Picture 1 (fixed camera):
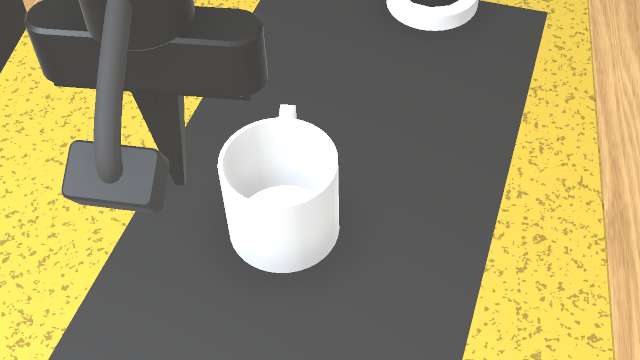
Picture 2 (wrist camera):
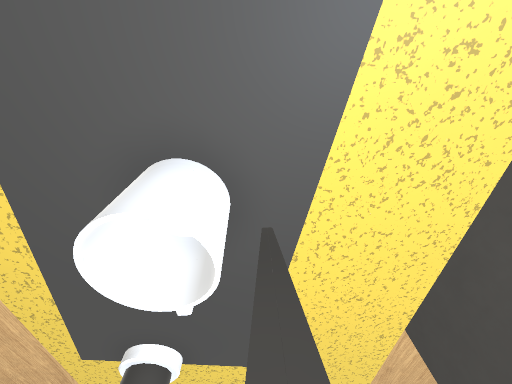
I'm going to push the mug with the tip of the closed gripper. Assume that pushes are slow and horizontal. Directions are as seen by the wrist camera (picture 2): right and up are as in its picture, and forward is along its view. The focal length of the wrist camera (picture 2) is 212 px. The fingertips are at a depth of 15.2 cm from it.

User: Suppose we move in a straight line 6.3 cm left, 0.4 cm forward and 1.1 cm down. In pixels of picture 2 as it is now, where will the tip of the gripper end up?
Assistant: (180, 243)

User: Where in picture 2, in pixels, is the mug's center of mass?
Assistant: (175, 228)

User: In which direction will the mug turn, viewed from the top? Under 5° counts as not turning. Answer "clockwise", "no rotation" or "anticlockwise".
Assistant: no rotation
